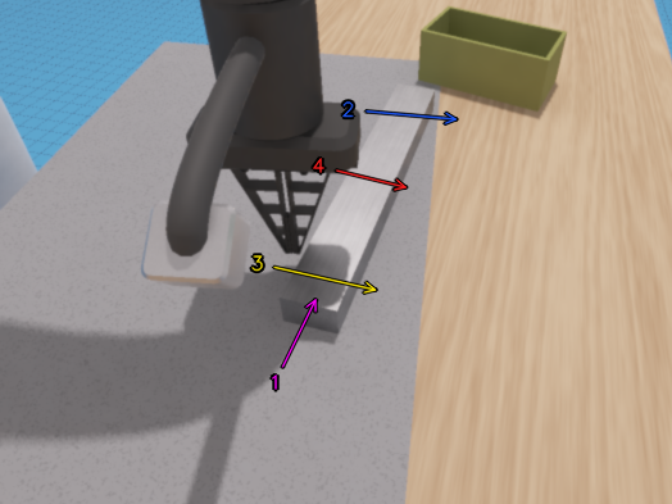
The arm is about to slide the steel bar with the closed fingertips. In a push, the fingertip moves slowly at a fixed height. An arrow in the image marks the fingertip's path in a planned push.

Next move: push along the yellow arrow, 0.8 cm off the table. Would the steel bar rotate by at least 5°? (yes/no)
yes
